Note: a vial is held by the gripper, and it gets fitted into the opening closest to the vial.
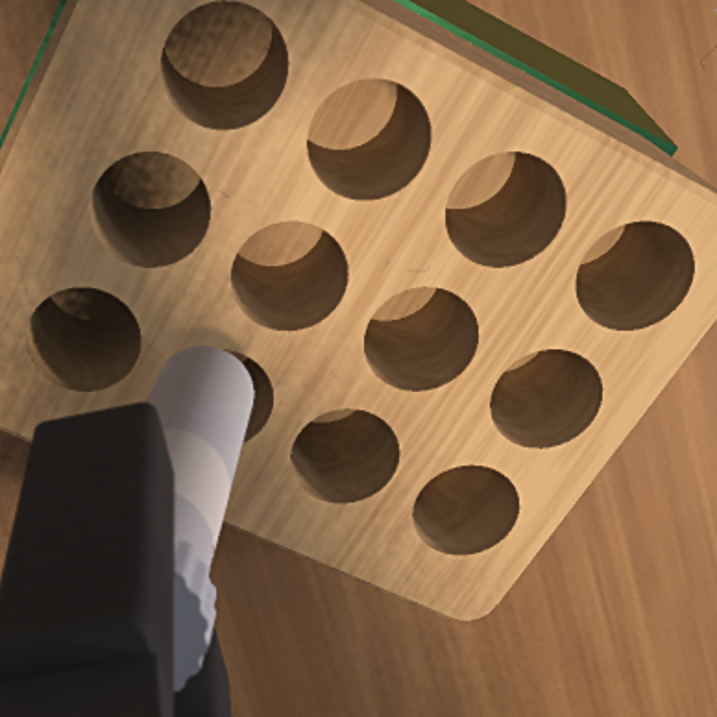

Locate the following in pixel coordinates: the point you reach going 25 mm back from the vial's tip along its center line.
(179, 461)
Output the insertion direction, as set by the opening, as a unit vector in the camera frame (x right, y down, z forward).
[-0.01, -0.44, 0.90]
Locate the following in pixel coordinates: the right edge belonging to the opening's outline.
(273, 396)
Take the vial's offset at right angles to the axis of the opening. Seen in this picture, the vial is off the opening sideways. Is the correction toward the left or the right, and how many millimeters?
Toward the right, 1.7 mm
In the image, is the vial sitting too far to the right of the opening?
No
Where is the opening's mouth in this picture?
(217, 400)
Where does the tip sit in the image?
(205, 389)
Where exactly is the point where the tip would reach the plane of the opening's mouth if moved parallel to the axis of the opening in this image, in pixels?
(203, 360)
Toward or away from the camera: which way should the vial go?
Away from the camera
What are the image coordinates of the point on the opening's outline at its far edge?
(221, 448)
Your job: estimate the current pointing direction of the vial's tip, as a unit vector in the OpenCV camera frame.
[0.16, -0.35, 0.92]
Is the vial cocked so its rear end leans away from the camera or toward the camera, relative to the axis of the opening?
toward
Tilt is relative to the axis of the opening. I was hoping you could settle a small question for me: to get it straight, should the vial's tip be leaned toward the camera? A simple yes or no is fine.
Yes
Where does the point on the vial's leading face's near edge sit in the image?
(203, 348)
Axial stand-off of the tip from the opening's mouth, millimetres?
10.0 mm
